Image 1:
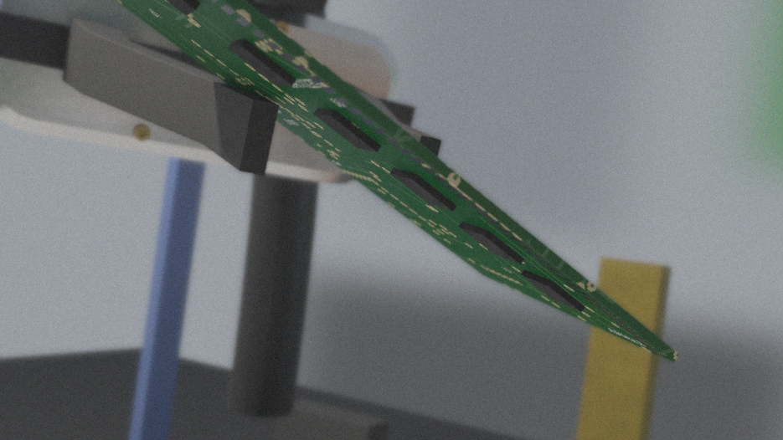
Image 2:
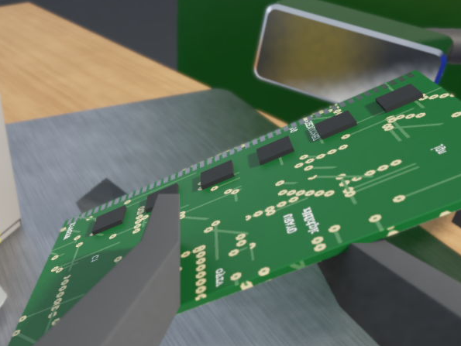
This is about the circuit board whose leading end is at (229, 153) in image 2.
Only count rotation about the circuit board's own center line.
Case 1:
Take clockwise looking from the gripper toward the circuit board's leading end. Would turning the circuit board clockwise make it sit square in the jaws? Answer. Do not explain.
Yes
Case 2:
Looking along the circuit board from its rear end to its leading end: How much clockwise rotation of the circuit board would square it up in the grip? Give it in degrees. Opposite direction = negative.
25
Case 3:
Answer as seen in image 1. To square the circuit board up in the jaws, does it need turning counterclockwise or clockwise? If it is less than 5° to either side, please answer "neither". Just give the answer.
Counterclockwise
